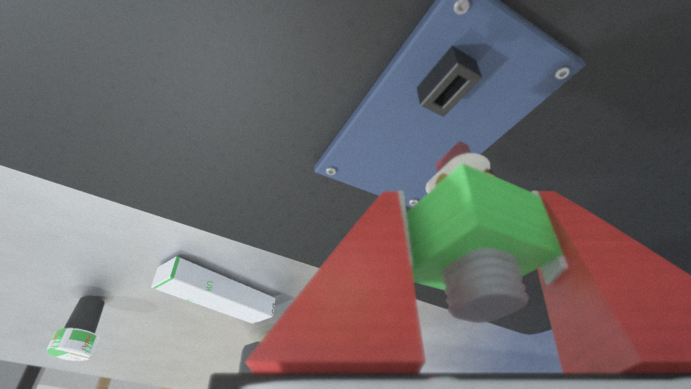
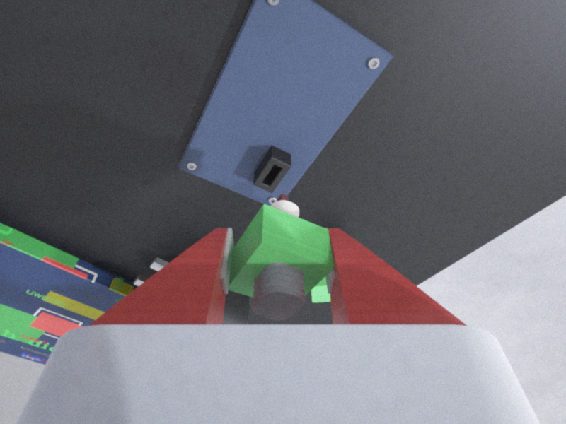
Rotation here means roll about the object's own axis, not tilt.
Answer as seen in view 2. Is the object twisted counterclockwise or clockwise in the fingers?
clockwise
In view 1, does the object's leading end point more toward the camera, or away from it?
away
